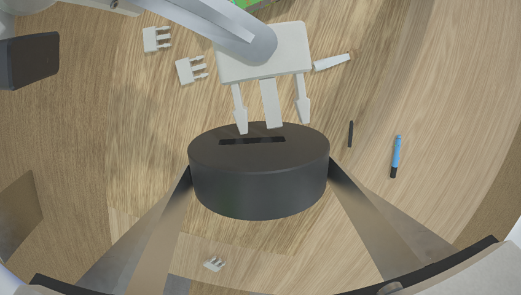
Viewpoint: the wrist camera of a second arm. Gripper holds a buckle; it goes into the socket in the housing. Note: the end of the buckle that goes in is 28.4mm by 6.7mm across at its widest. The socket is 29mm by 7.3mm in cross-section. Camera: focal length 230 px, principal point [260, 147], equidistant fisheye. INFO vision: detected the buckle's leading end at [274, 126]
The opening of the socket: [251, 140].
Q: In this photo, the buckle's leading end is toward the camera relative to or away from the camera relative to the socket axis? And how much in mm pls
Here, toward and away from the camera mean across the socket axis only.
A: toward, 11.9 mm

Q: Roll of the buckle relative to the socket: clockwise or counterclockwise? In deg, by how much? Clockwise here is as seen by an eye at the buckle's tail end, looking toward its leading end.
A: clockwise, 1°

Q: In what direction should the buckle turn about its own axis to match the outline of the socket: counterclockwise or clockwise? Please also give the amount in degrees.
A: counterclockwise, 1°

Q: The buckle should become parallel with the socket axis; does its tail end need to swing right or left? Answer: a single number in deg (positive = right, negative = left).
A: 8

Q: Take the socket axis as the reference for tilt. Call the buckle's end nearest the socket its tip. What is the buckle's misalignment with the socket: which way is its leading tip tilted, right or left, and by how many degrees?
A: Right, 8 degrees

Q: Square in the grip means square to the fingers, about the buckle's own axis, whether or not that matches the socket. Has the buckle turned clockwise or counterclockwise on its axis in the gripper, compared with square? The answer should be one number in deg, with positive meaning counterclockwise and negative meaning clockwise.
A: 0
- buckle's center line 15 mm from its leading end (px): [267, 86]
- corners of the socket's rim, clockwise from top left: [219, 139], [283, 136], [286, 141], [217, 145]
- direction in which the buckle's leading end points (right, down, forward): [0.17, 0.92, 0.35]
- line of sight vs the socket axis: 70°
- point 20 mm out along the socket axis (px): [249, 94]
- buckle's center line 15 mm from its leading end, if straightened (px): [273, 86]
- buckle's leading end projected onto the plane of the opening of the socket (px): [274, 150]
